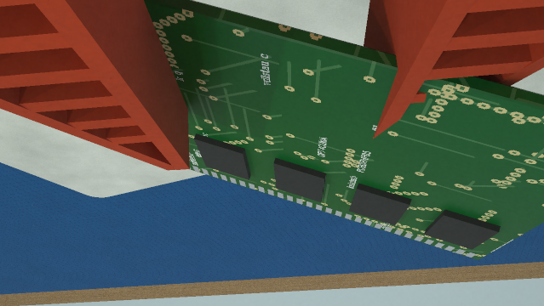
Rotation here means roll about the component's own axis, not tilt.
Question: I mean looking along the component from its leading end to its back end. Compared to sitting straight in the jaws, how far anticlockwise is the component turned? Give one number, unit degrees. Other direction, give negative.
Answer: 23

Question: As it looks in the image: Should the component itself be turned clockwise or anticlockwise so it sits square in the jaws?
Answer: anticlockwise

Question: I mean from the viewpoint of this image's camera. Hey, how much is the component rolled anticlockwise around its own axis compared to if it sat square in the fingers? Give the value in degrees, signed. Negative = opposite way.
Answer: -23
